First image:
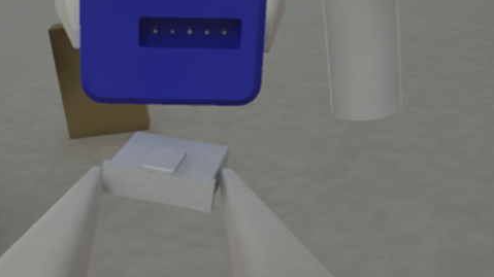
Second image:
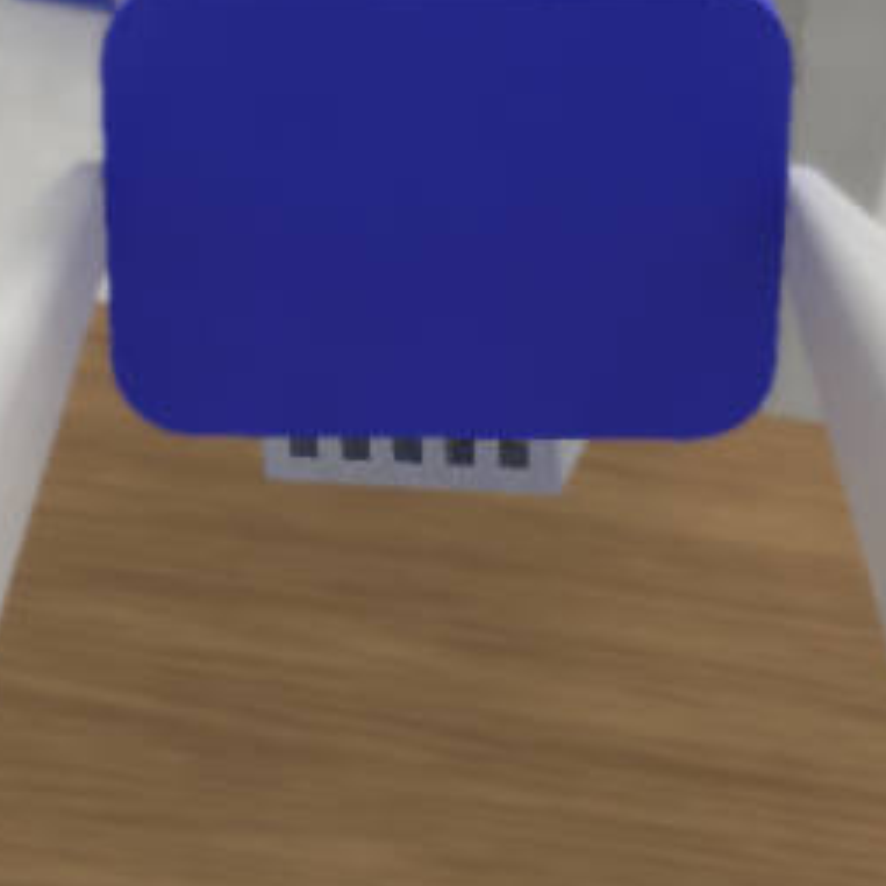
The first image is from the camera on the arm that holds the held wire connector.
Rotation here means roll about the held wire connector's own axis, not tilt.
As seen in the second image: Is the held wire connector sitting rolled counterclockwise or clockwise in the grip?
counterclockwise
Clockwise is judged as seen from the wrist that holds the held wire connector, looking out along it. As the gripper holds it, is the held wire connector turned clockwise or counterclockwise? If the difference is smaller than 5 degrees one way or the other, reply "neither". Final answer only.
neither
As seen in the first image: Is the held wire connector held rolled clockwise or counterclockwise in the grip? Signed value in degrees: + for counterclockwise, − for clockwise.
-4
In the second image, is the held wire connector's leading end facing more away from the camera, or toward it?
toward
